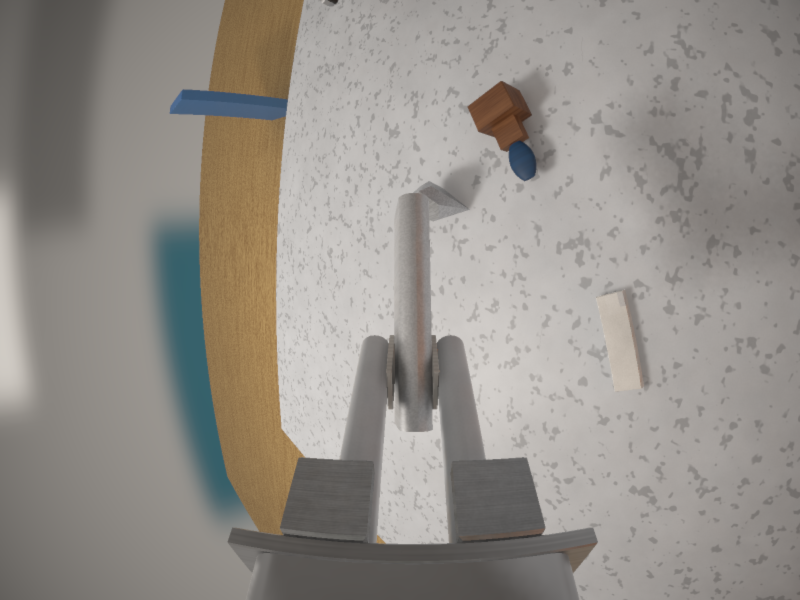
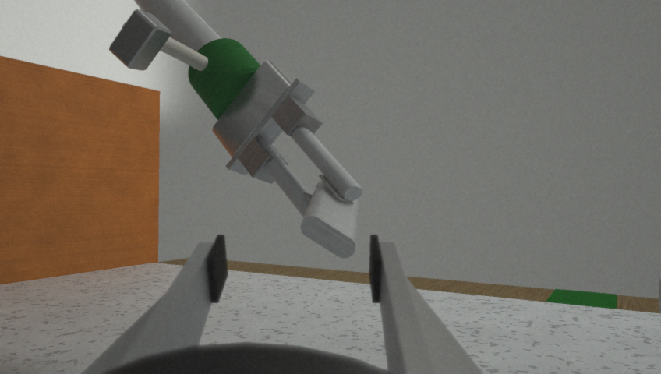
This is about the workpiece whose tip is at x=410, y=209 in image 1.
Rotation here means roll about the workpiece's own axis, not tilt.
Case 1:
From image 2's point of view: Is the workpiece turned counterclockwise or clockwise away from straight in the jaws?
Counterclockwise
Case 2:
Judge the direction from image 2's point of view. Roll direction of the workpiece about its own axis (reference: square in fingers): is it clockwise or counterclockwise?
Counterclockwise
